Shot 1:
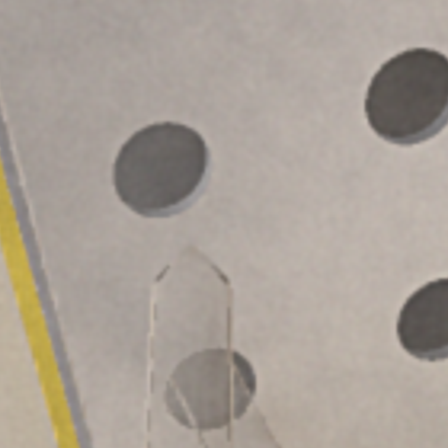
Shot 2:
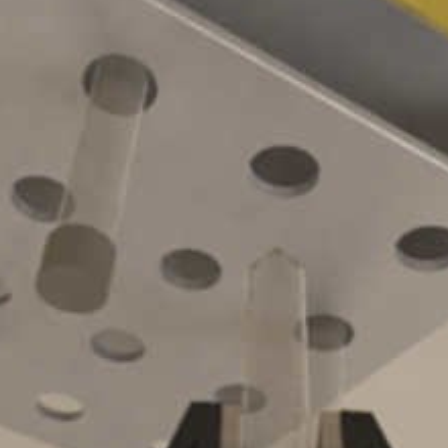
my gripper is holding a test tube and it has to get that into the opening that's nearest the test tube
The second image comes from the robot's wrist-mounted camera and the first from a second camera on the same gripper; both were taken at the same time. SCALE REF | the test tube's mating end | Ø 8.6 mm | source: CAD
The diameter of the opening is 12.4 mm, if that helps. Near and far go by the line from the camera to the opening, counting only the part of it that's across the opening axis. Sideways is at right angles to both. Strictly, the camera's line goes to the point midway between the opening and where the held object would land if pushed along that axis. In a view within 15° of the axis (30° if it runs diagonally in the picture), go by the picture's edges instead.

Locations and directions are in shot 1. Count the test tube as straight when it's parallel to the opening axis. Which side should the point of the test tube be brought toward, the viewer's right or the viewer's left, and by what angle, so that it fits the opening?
The viewer's left, 17.1°
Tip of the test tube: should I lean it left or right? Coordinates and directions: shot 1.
Left.
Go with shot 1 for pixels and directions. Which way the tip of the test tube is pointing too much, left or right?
It points too much to the right.
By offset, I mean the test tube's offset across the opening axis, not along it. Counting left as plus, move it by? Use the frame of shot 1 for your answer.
-2.0 mm
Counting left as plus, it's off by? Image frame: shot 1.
2.0 mm
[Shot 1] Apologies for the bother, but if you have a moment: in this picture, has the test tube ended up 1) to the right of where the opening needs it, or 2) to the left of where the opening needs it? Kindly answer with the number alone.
2
